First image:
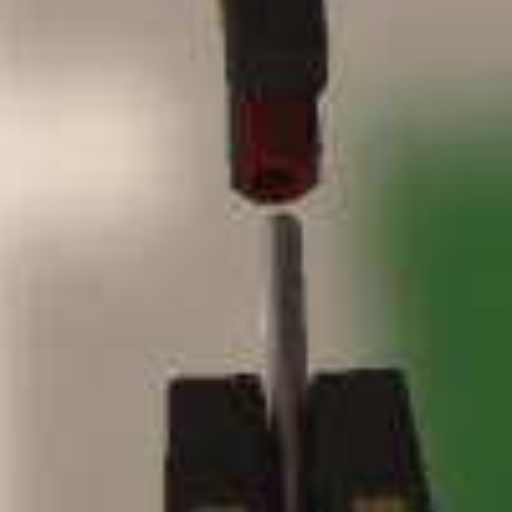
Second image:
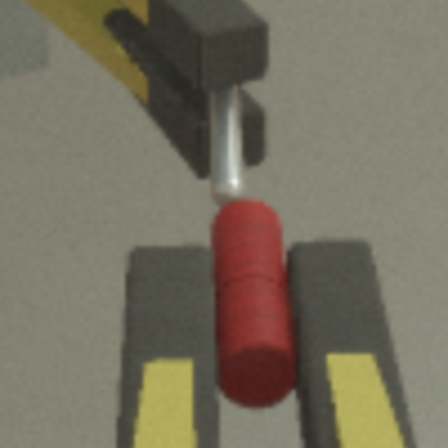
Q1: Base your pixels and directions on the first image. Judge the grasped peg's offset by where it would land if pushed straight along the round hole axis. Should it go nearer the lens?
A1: No
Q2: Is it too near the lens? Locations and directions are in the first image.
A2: Yes
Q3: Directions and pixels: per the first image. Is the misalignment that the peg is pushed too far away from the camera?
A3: No
